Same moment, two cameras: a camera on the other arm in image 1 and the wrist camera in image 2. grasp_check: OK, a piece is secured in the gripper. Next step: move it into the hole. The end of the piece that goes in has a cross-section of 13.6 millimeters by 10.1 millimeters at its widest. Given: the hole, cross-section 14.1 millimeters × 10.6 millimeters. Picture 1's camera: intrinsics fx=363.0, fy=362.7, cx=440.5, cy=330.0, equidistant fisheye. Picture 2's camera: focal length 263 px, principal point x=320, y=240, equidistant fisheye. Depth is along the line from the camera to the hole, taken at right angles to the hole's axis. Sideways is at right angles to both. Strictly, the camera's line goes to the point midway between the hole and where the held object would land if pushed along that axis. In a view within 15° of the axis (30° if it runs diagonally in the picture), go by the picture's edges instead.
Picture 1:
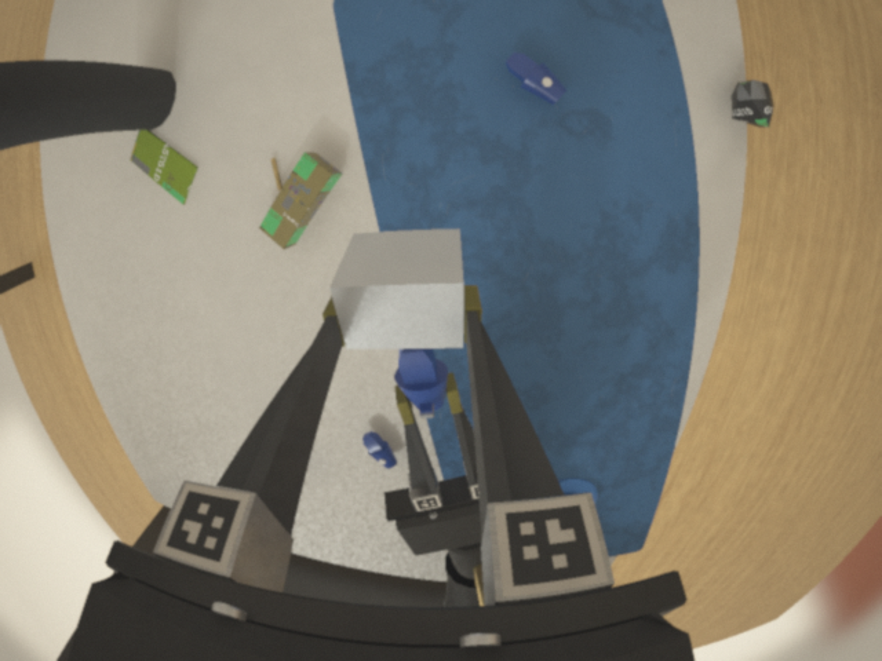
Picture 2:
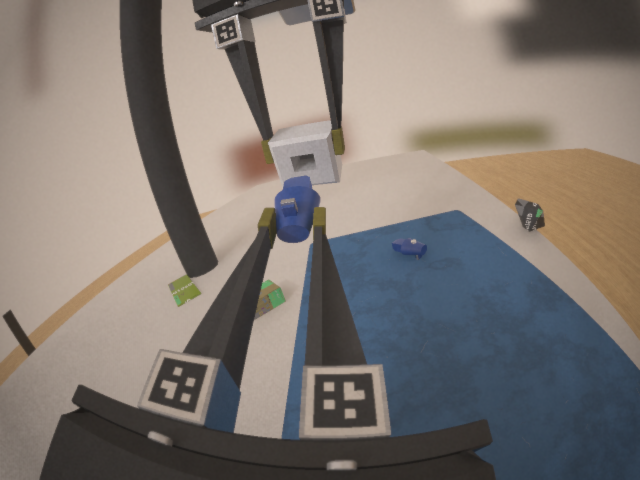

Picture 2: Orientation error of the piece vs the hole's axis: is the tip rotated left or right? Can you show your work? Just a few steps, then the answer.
Tip at x=299, y=181
30 mm back along its center line: x=295, y=217
If it were straight, that would be at x=287, y=214
The difference has a component of 8.0 px right
At about 2.16 px/mm, that's 8.0 / 2.16 = 3.7 mm
Its back end leans asin(3.7 / 30) = 7° that way, so its tip points left
Final answer: Left
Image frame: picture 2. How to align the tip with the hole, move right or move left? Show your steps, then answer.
Tip at x=299, y=181, hole at x=303, y=163
Gap along the axis ≈ 15.6 mm
Pushed straight in, it lands at x=304, y=168
Its miss has a component of 2.9 px right
Scale that way ≈ 1.68 px/mm
Offset = 2.9 / 1.68 = 1.7 mm
Final answer: Left
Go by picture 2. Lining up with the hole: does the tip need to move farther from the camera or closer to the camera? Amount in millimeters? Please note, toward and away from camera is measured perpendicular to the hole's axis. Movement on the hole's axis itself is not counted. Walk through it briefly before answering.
Picture 2: tip at x=299, y=181, hole at x=303, y=163
Picture 1: tip at x=412, y=346, hole at x=408, y=321
Let g be the gap along the axis, d the offset away from picture 2's camera, and s the offset to the right in picture 2
s ≈ 1.7 mm
In picture 2 it looks 10.0 mm out along the axis: 0.48 g + 0.88 d - 0.01 s = 10.0
In picture 1 it looks 9.7 mm out along the axis: 0.76 g - 0.6 d - 0.25 s = 9.7
Solving: g = 15.6 mm, d = 2.9 mm
Final answer: Closer, 2.9 mm
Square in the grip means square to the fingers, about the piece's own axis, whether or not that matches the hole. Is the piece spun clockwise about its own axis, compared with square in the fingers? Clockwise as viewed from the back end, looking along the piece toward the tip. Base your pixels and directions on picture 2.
No
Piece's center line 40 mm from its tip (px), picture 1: x=429, y=400
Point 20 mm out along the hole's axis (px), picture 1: x=413, y=360
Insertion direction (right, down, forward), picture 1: [-0.04, -0.74, -0.67]
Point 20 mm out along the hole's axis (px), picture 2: x=297, y=179
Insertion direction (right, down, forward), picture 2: [0.13, -0.68, 0.72]
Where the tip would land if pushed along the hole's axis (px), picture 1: x=408, y=315
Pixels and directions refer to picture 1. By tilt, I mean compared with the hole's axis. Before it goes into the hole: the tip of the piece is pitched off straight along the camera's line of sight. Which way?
Toward the lens
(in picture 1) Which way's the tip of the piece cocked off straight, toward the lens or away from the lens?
Toward
